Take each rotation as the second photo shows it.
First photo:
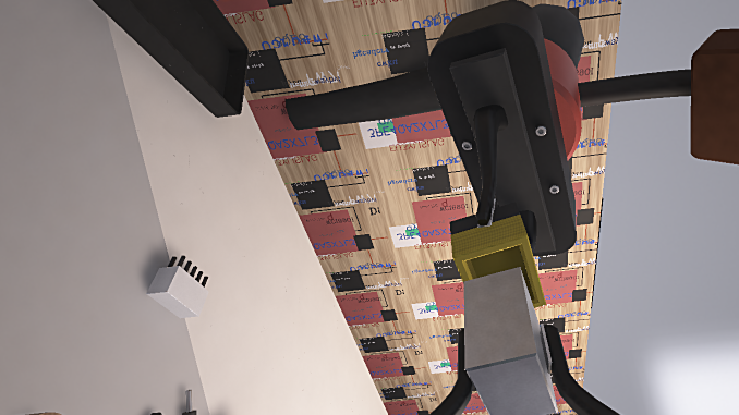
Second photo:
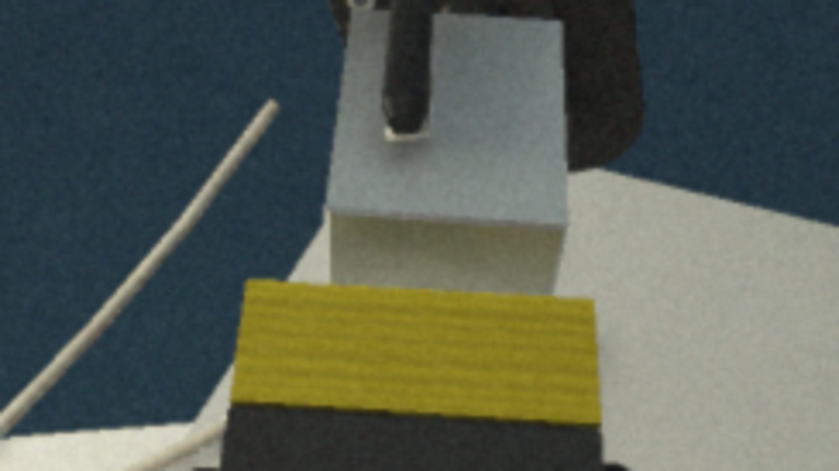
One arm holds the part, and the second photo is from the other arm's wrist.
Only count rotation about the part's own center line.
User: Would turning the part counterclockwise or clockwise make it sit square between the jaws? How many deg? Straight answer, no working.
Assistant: 16° counterclockwise

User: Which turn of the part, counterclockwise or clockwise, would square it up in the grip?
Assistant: Counterclockwise

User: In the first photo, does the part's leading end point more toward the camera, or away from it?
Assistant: Away
